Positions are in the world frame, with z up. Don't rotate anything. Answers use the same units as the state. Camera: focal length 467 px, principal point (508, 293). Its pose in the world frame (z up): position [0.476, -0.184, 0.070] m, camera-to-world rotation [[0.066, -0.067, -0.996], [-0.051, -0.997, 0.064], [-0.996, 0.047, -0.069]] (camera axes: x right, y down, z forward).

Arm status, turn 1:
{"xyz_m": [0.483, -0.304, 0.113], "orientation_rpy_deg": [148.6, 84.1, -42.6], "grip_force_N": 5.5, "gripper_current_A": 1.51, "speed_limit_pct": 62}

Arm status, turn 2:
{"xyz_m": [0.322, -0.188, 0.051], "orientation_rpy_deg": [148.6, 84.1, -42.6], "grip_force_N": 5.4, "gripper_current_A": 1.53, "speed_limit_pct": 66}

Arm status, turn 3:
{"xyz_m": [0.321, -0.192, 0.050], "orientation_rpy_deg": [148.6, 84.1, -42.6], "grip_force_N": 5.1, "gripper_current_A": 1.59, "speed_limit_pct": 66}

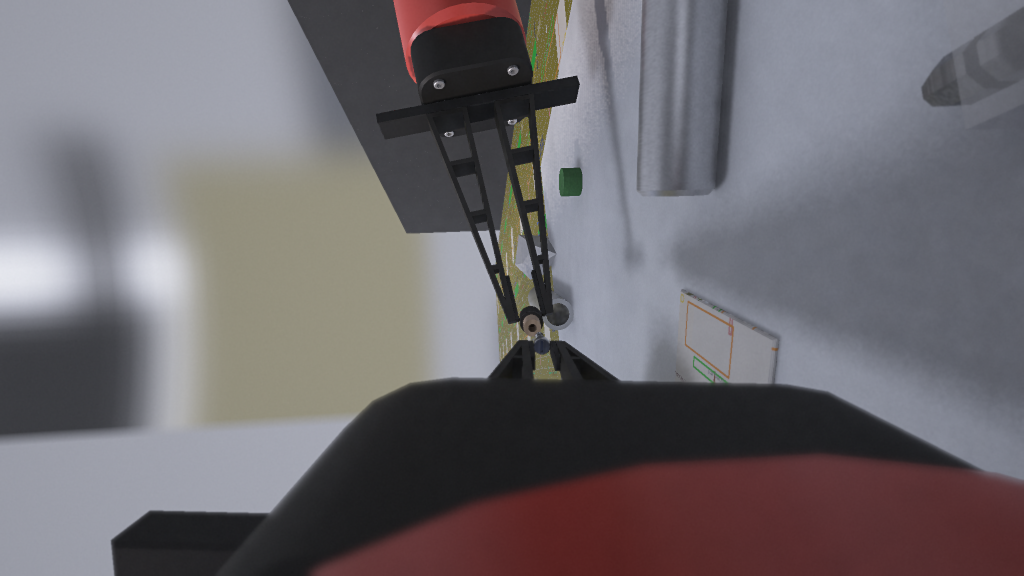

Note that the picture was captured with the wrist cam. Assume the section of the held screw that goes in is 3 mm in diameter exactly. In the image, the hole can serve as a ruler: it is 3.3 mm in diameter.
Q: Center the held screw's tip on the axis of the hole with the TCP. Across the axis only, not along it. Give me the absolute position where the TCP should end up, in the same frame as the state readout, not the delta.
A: [0.321, -0.193, 0.052]
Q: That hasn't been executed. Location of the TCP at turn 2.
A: [0.322, -0.188, 0.051]
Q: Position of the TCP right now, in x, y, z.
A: [0.321, -0.192, 0.050]
